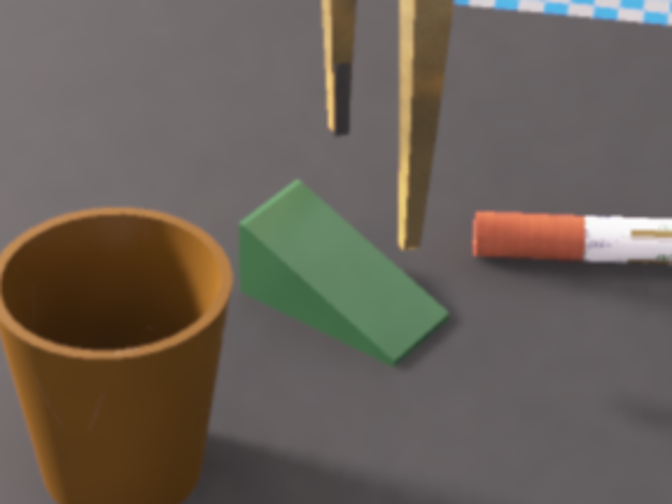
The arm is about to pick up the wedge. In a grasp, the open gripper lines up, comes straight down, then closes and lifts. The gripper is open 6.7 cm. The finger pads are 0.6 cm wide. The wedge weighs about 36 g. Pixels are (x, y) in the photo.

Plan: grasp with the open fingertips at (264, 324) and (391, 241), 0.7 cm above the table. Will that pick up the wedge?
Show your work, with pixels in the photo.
Way in: clear.
The fingers overlap it by 1.6 cm from their tips.
Width at the pads: 3.3 cm
Once gripped, the pads press on it about 5° from head-on.
Weight: about 36 g
Center of mass: (322, 271), 0.2 cm horizontally from the middle of where it's gripped
The pads can hold that.
Answer: Yes
